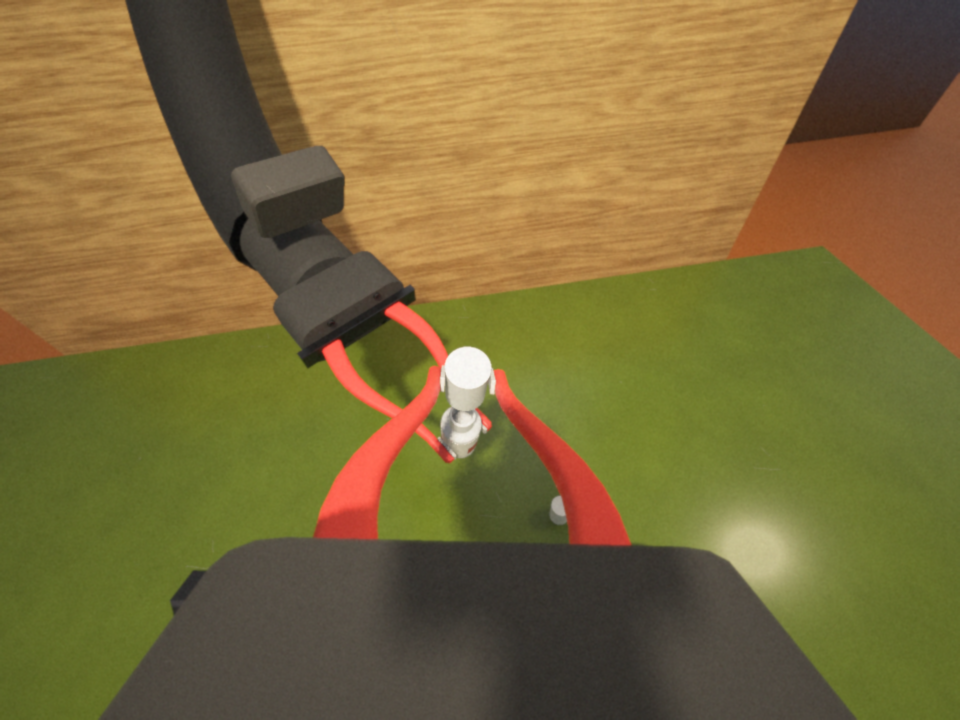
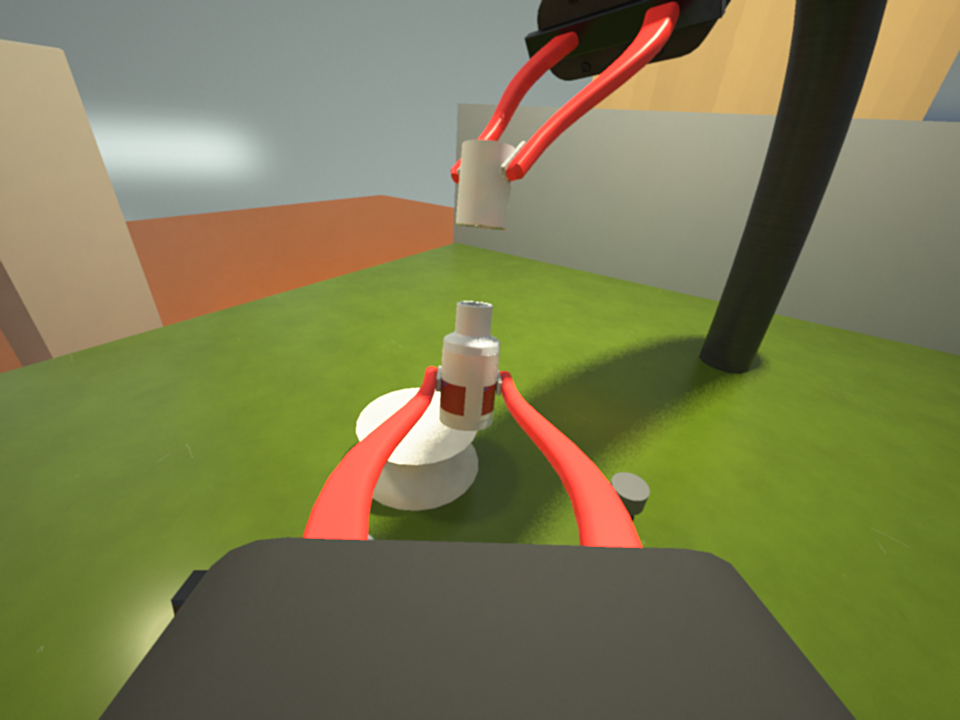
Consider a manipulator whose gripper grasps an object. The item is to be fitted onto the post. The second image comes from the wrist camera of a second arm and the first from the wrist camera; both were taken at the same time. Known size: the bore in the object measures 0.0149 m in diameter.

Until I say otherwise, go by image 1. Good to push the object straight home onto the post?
Yes. It's lined up and straight, so push it straight on.
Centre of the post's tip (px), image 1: [462, 414]
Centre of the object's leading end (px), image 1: [465, 392]
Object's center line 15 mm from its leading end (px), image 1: [466, 378]
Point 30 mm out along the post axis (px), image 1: [465, 390]
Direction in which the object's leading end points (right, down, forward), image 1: [-0.08, 0.45, 0.89]
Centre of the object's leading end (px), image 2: [481, 227]
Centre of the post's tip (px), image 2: [475, 304]
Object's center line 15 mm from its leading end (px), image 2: [485, 181]
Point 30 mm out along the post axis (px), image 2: [482, 219]
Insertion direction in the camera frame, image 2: [-0.09, 0.96, 0.27]
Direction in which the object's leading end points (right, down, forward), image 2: [-0.10, 0.96, 0.26]
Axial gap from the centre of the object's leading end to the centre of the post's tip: 27 mm
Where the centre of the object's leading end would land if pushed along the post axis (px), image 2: [474, 304]
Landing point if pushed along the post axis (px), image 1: [462, 413]
